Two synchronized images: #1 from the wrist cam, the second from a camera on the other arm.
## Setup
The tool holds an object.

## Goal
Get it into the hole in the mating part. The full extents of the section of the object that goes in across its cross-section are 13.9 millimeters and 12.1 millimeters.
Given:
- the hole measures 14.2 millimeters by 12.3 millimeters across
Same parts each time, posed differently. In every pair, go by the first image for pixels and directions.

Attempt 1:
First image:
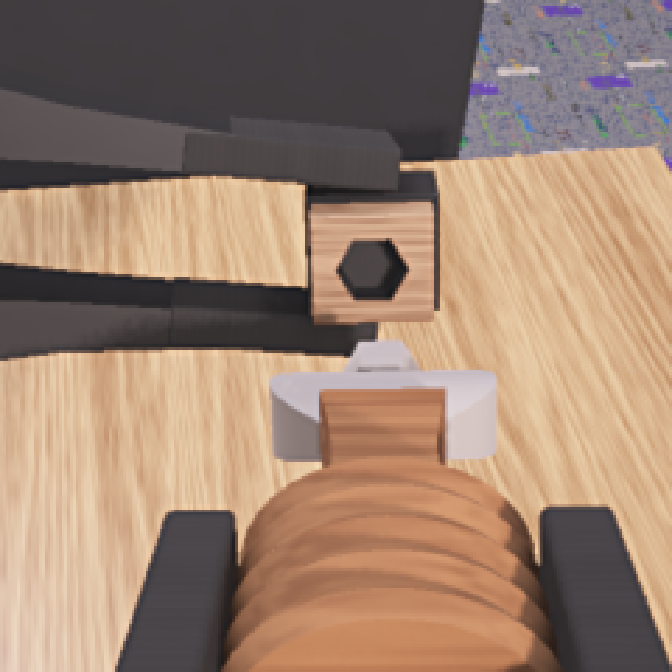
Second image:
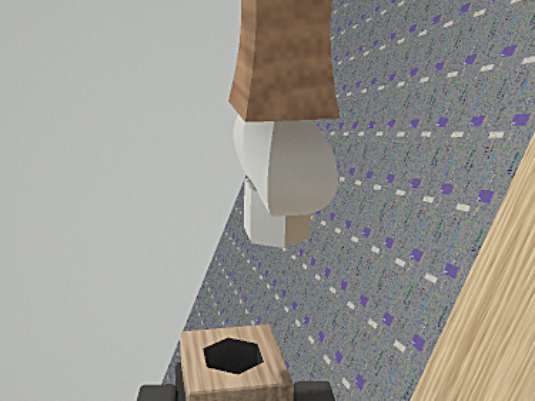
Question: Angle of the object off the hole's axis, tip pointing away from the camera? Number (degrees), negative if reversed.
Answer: 0
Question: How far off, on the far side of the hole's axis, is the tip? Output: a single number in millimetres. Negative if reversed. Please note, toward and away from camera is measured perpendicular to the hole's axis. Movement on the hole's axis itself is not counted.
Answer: 9.2
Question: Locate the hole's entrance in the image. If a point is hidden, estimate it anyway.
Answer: (372, 270)
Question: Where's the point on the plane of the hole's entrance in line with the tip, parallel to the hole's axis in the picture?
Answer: (380, 316)

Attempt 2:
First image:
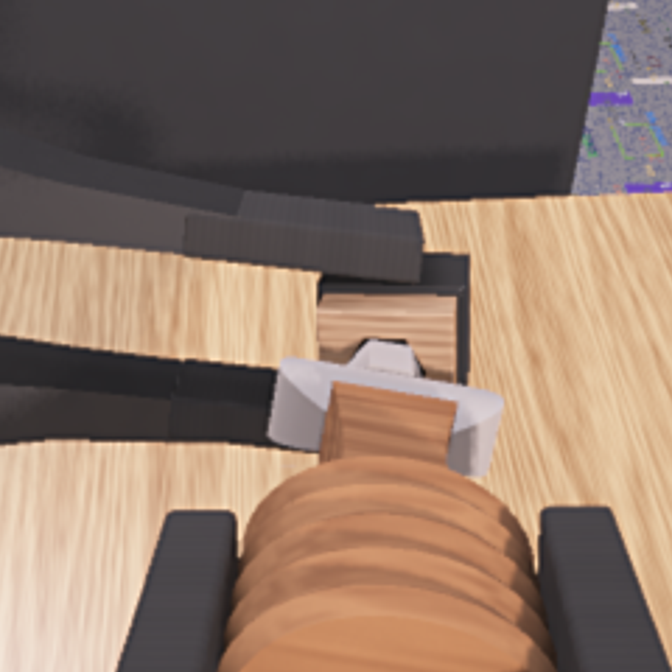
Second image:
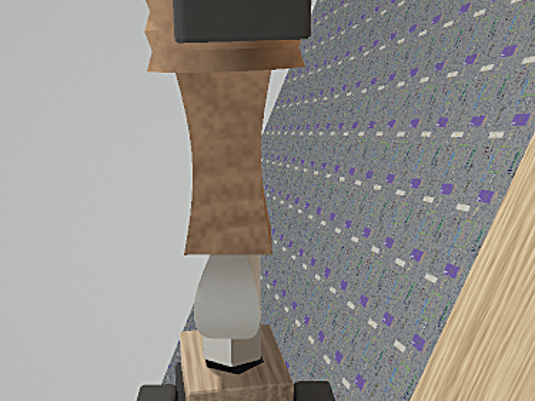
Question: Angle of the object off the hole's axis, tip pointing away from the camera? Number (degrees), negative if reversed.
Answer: 2
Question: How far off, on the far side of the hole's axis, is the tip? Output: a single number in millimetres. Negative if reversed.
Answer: 0.1
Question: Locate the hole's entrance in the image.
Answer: (385, 371)
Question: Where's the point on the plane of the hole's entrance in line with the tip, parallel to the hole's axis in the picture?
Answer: (384, 372)
